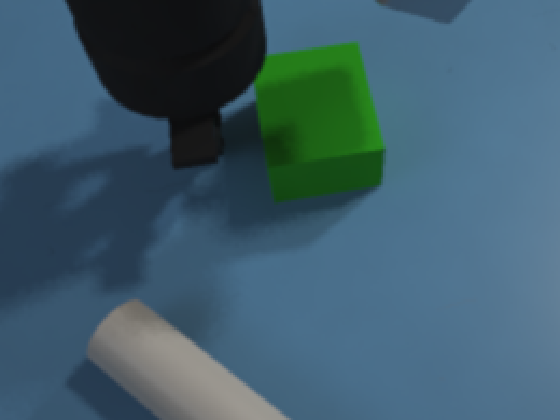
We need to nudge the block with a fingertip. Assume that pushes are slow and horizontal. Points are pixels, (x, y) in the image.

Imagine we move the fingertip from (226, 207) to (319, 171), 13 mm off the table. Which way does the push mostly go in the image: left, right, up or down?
right

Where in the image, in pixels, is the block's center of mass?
(316, 121)

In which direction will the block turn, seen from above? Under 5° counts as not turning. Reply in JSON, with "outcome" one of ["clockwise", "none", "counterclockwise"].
{"outcome": "counterclockwise"}
